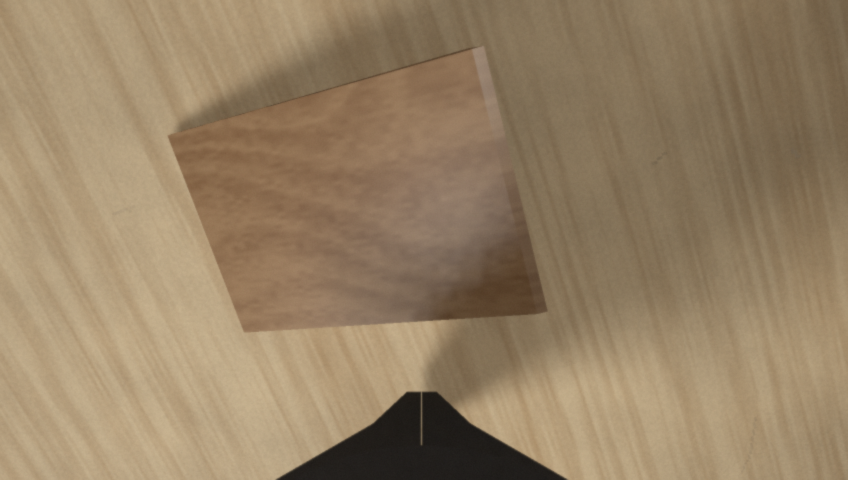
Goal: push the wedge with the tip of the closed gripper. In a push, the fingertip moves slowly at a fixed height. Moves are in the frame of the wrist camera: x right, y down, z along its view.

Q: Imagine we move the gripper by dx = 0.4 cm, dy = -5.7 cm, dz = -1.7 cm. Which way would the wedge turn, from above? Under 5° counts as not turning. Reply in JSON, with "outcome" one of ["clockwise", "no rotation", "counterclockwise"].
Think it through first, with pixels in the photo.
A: The push goes from (421, 411) to (439, 173).
In the photo, it goes mostly up.
The center of mass is at (388, 196). Projected to the push's height, it's at (390, 189).
The push's line passes right of the center of mass.
Pushing up, right of the center of mass, turns it counterclockwise.
Answer: {"outcome": "counterclockwise"}
